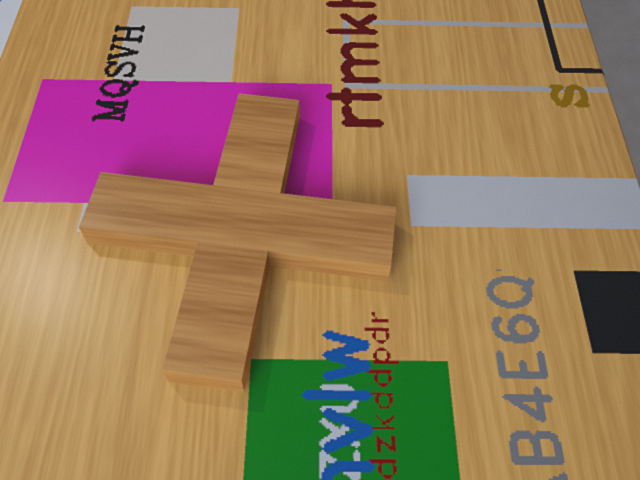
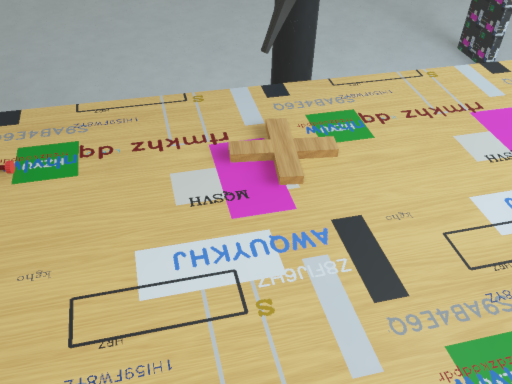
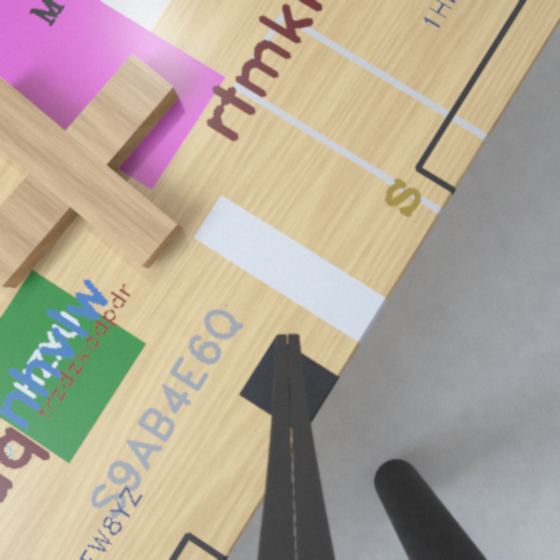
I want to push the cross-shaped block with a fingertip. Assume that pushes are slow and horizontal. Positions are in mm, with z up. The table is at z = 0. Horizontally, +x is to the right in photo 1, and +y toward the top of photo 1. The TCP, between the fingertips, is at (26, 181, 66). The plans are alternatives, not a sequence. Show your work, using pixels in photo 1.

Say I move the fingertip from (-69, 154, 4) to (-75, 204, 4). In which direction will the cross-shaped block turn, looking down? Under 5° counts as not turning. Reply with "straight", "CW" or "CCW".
Center of mass: (241, 225)
Path: (338, 315) to (323, 202)
Looking along the push, its line passes 33 mm right of the center of mass.
Pushing on the right turns it counterclockwise.
Answer: CCW

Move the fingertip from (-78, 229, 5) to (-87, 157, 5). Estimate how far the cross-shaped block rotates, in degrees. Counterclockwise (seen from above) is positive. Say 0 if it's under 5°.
Center of mass: (241, 225)
Path: (316, 153) to (289, 306)
Looking along the push, its line passes 24 mm left of the center of mass.
Pushing on the left turns it clockwise.
Answer: -44

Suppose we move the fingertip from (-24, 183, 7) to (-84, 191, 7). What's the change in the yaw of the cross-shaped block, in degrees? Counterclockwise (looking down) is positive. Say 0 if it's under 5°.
Center of mass: (241, 225)
Path: (454, 244) to (300, 226)
Looking along the push, its line passes 2 mm right of the center of mass.
That leaves almost no lever to turn it.
Answer: 0

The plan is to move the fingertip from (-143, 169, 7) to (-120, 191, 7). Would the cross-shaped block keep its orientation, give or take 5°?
Center of mass: (241, 225)
Path: (138, 273) to (207, 224)
Looking along the push, its line passes 9 mm left of the center of mass.
Pushing on the left turns it clockwise.
Answer: No.

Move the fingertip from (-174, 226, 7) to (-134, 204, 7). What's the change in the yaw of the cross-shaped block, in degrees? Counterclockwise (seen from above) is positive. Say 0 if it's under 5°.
Center of mass: (241, 225)
Path: (85, 152) to (174, 196)
Looking along the push, its line passes 2 mm right of the center of mass.
The fingertip meets that side 68° from head-on, so it slides along it, and the force ends up right of the center of mass.
That turns it counterclockwise.
Answer: 12
